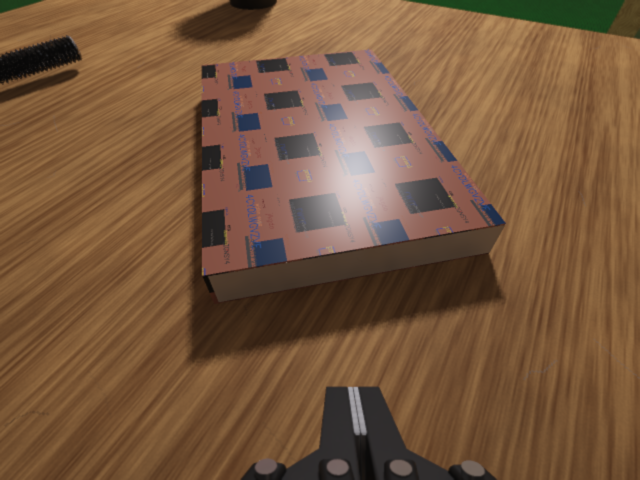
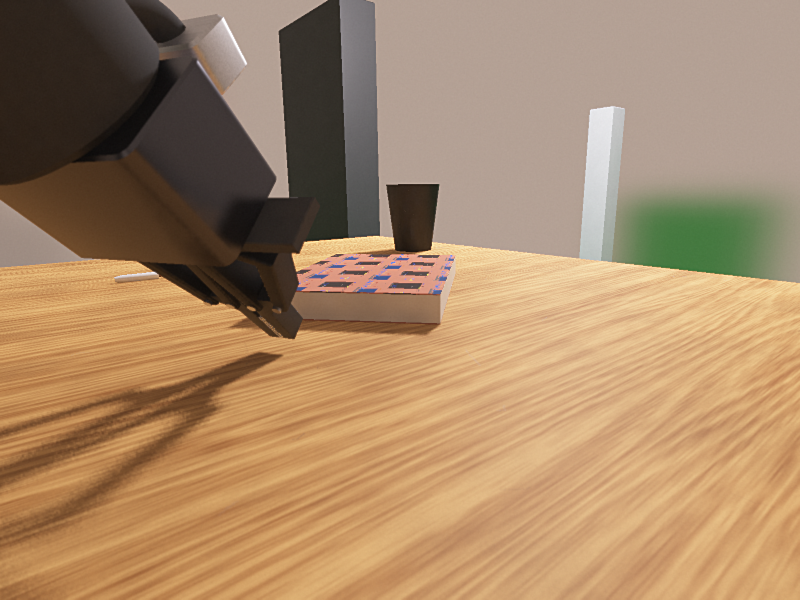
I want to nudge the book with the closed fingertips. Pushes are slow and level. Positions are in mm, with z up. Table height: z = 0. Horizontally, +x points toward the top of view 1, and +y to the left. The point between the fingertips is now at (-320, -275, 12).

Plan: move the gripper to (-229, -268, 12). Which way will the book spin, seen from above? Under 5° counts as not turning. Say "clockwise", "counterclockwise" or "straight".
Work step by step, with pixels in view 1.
The push goes from (352, 407) to (327, 210).
In view 1, it goes mostly up.
The center of mass is at (315, 139).
The push's line passes through the center of mass.
Pushing up, through the center of mass, slides it with almost no turn.
Answer: straight

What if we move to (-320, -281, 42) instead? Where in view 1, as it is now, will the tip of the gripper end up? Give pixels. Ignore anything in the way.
(384, 372)

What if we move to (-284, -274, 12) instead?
(343, 309)

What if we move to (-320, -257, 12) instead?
(296, 407)

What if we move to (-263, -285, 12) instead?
(367, 266)
